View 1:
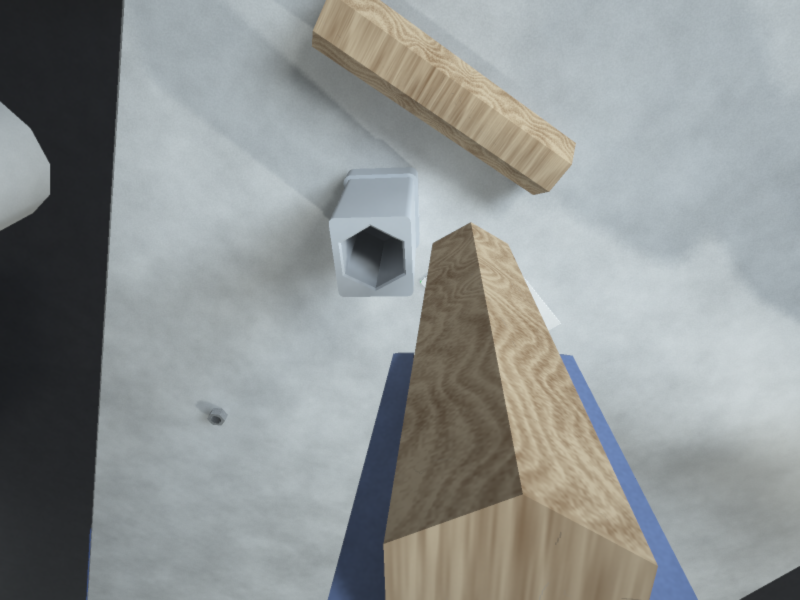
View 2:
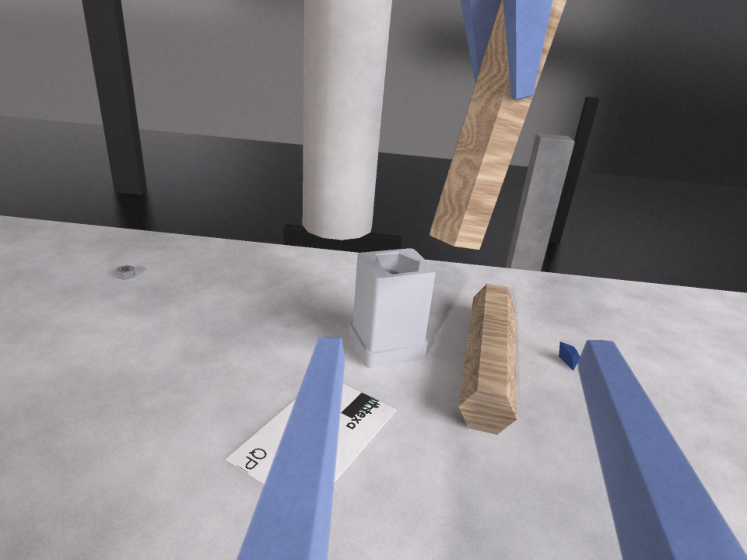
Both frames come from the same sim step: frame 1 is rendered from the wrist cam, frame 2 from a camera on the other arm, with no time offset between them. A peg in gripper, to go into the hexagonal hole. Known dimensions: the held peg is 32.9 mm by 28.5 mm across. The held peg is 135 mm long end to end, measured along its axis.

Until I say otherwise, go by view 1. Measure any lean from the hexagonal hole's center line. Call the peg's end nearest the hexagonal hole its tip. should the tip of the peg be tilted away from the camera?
no
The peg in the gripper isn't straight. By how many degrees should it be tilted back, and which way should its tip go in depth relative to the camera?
11°, tip toward the camera
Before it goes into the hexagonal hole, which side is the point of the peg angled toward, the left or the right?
It's angled toward the right.
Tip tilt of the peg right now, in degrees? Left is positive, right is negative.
-3°
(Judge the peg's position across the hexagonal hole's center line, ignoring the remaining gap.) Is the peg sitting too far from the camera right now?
No
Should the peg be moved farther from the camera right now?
Yes
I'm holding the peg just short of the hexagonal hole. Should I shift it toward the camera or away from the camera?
I should shift it away from the camera.
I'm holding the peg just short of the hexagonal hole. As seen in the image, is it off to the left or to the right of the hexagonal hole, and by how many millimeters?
To the right, 41.1 mm
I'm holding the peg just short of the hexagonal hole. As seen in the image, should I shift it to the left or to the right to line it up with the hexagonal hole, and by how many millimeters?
To the left, 41.1 mm
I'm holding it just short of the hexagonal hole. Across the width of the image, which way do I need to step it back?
To the left.
